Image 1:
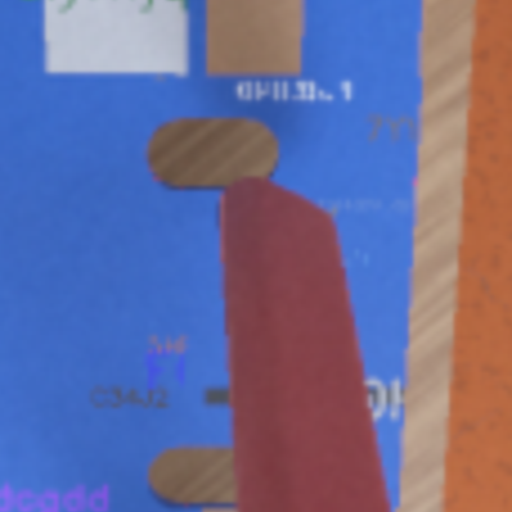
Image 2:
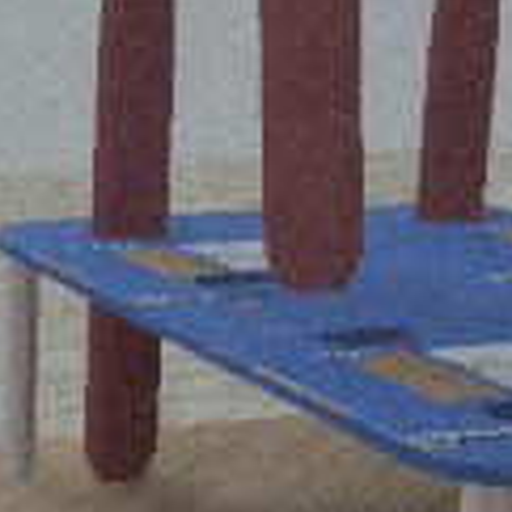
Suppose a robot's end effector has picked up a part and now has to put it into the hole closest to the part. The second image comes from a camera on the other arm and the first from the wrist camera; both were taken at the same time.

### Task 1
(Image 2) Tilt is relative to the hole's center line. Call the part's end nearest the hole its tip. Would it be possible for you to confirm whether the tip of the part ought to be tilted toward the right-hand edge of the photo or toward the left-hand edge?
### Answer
It ought to be tilted toward the left-hand edge.
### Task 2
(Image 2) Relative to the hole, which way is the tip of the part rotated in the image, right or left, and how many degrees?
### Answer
Right, 5 degrees
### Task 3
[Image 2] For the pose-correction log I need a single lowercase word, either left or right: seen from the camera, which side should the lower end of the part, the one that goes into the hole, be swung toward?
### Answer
left
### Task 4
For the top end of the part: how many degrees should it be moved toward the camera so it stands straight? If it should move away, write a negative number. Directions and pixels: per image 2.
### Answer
+7°
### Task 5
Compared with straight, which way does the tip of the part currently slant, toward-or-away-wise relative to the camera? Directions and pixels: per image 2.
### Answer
Toward the camera
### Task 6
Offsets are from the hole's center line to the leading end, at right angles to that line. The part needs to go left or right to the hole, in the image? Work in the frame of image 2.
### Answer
Right
